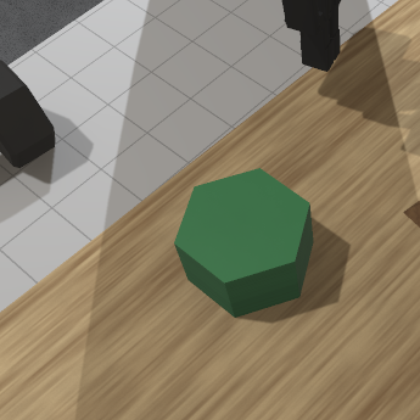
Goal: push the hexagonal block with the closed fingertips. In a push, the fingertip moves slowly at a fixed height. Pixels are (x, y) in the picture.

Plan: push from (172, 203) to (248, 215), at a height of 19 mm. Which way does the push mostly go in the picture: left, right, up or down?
right

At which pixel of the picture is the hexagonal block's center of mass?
(247, 242)

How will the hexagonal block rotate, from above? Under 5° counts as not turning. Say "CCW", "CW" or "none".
CW
